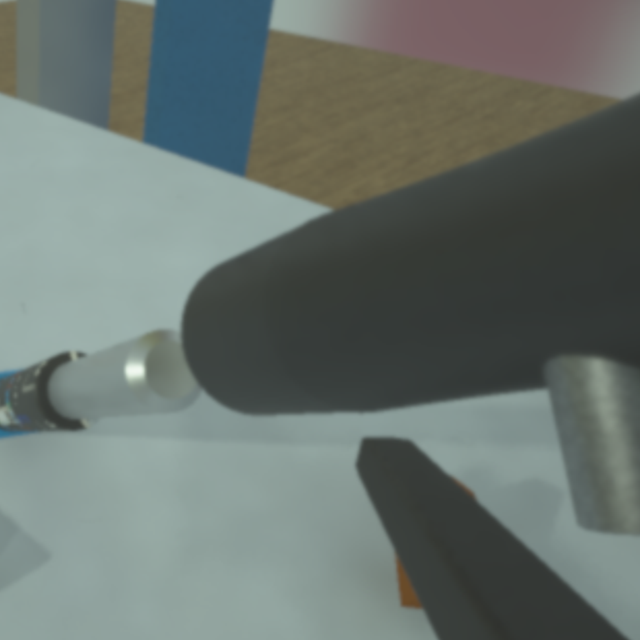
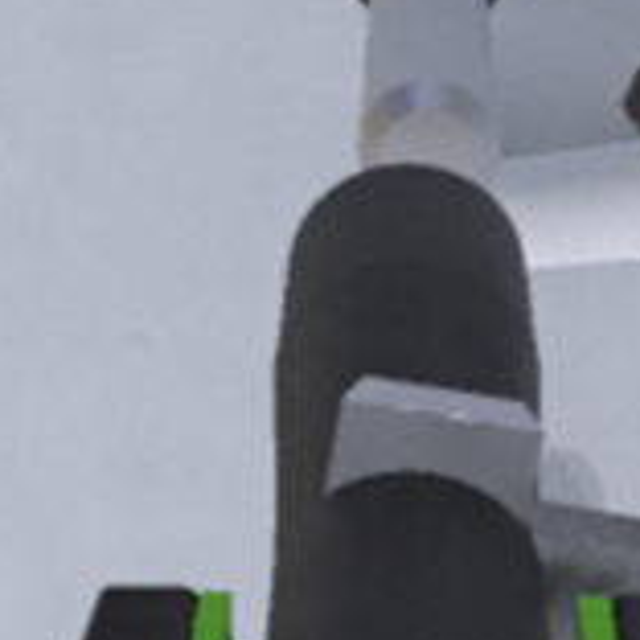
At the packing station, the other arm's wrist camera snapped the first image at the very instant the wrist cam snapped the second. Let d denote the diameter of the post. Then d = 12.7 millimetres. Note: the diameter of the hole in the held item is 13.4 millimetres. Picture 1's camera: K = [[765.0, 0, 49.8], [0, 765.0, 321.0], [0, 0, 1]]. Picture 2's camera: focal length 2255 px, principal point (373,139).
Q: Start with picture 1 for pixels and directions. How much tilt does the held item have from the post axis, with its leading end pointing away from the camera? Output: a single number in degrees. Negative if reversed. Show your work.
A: If it were straight, the held item would be seen about 28° from end-on
It's seen about 29° from end-on
Its tail end leans 29 - 28 = 1° farther from the camera, so its leading end points closer to the camera
So: -1

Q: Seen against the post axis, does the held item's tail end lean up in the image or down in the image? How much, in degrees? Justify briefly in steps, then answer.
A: Leading end at (254,335)
30 mm back along its center line: (445,288)
If it were straight, that would be at (438,287)
The difference has a component of 2.6 px down in the image
At about 13.11 px/mm, that's 2.6 / 13.11 = 0.2 mm
Its tail end leans asin(0.2 / 30) = 0° that way
So: 0°

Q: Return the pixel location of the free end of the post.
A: (171,369)

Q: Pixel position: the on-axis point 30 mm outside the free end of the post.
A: (272,348)

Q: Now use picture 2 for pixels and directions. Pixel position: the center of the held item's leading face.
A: (406,273)

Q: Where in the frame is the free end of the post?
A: (429,155)

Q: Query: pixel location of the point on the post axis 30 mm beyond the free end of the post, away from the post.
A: (430,300)

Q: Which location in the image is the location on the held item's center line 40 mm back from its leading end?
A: (407,537)

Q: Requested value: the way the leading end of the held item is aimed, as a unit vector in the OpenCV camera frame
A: [0.01, -0.34, 0.94]

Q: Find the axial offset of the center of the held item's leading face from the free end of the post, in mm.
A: 26.2 mm

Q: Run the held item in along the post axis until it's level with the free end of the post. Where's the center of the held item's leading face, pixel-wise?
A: (408,150)

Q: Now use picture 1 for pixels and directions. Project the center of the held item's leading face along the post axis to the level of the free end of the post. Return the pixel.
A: (170,357)

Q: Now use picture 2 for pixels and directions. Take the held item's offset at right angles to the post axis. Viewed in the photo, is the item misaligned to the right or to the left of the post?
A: Left

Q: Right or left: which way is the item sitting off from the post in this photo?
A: left
